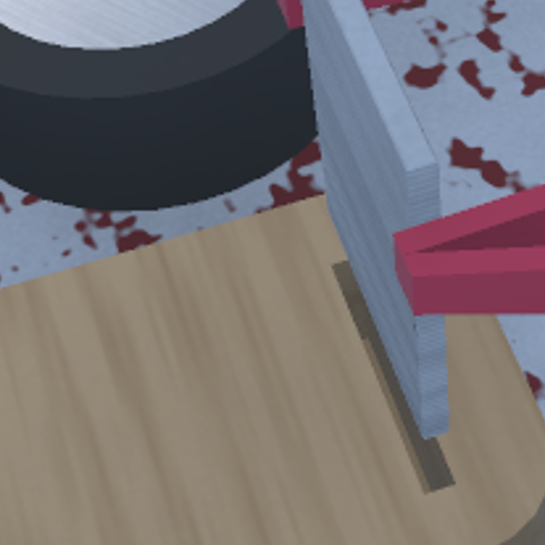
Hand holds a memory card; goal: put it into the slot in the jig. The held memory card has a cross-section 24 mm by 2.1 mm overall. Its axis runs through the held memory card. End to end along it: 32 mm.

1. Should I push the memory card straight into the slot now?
Yes. It's lined up and straight, so slide it straight in.

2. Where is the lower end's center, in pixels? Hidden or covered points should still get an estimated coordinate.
(385, 317)

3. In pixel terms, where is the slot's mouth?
(390, 369)

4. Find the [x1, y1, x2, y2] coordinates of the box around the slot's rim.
[330, 256, 455, 494]

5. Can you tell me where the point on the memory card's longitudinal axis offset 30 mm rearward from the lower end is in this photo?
(362, 54)

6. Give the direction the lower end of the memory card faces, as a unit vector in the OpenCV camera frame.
[0.02, 0.58, 0.82]

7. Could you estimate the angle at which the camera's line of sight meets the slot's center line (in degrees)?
34 degrees

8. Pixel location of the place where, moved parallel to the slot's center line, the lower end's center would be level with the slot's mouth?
(390, 369)

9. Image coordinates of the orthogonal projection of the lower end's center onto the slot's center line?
(385, 317)
